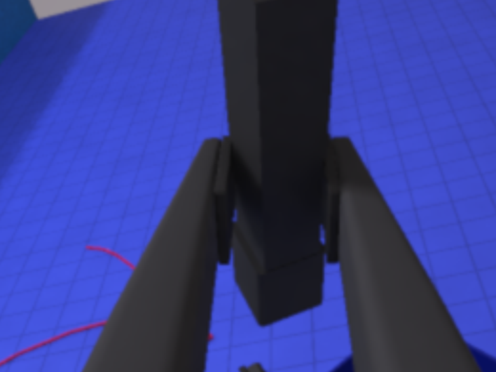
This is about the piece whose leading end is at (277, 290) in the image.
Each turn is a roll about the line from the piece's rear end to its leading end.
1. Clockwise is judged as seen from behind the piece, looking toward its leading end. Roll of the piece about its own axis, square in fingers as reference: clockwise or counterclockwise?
counterclockwise
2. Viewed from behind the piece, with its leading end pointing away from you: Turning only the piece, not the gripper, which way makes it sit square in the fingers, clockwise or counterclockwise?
clockwise
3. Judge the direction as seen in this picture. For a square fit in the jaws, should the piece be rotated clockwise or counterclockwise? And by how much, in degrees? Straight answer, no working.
clockwise, 24°
